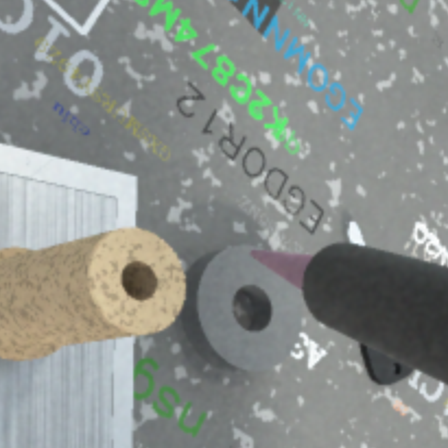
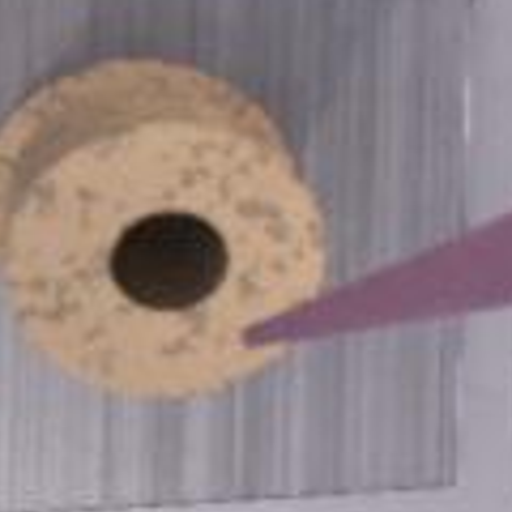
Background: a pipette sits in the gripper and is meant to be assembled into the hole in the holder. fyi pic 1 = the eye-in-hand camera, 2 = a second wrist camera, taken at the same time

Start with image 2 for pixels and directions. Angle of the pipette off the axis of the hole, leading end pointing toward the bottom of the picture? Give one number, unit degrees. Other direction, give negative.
14
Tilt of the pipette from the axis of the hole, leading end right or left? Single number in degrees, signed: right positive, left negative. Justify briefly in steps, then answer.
Leading end at (252, 336)
20 mm back along its center line: (430, 284)
If it were straight, that would be at (284, 391)
The difference has a component of 154.1 px right
At about 21.1 px/mm, that's 154.1 / 21.1 = 7.3 mm
Its back end leans asin(7.3 / 20) = 21° that way, so its leading end points left
Final answer: -21
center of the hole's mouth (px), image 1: (139, 280)
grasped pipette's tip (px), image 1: (254, 253)
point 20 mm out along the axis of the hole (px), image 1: (200, 268)
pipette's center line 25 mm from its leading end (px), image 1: (298, 269)
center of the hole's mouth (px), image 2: (170, 261)
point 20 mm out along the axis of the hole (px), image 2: (187, 297)
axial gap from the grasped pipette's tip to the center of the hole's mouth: 38.8 mm
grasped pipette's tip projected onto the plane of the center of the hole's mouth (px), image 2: (207, 259)
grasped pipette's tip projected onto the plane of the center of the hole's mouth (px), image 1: (127, 279)
